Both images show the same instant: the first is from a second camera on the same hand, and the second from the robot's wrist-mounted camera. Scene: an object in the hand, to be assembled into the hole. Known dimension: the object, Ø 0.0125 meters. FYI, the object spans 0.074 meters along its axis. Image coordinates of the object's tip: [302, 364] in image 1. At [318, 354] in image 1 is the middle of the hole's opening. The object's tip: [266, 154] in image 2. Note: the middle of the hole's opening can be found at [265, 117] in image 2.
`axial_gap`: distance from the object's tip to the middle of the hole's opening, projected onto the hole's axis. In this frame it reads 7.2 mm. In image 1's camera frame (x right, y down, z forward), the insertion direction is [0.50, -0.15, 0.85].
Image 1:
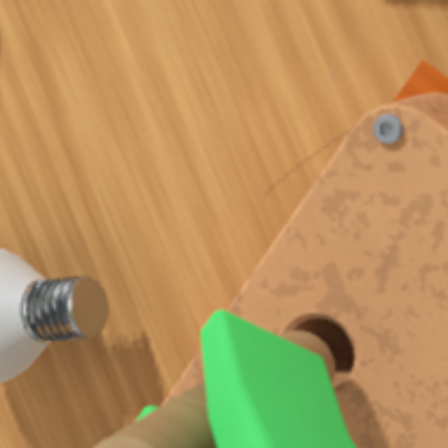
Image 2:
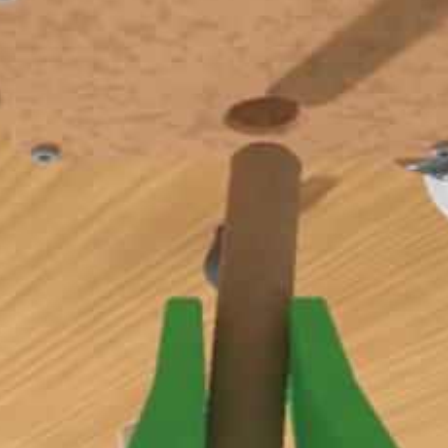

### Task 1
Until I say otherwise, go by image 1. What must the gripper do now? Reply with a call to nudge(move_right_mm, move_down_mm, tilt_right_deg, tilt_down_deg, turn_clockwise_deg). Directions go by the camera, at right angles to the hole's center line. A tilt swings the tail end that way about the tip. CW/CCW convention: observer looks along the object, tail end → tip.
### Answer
nudge(0.0, 0.1, -5, 4, 0)
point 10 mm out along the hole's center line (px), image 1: [296, 369]
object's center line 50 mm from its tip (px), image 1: [194, 439]
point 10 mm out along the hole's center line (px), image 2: [267, 168]
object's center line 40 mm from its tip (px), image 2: [248, 375]
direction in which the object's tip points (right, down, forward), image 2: [0.11, -0.88, 0.46]
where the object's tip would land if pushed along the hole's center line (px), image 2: [264, 117]
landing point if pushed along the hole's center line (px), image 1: [318, 353]

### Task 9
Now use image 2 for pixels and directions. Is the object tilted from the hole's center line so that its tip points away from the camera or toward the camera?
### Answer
away

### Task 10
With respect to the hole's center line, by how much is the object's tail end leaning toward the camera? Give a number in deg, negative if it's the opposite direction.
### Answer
3
